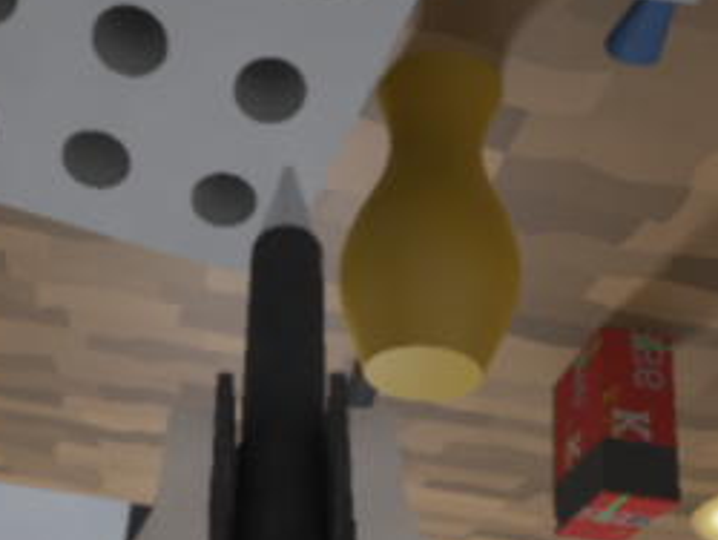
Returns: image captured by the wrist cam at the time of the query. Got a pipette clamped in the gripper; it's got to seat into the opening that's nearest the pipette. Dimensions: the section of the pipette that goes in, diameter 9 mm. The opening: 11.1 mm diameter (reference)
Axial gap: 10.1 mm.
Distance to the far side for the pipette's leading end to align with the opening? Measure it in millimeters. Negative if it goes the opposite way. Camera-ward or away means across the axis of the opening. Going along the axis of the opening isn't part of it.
-6.8
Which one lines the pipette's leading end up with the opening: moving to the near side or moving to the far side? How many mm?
6.8 mm to the near side
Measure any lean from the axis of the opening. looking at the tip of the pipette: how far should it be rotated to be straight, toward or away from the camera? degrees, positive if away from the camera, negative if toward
-4.2°
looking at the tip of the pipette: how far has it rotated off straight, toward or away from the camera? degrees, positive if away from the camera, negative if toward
+4.2°
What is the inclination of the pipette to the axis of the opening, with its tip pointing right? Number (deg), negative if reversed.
0.8
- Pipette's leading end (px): [288, 170]
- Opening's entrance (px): [270, 91]
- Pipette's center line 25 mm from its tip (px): [286, 273]
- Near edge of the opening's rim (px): [270, 57]
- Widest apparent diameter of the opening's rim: 74 px
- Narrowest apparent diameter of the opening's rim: 66 px
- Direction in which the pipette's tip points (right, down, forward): [0.02, -0.73, 0.68]
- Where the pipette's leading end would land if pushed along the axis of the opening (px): [288, 131]
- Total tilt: 4.3°
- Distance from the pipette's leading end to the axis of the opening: 7.4 mm
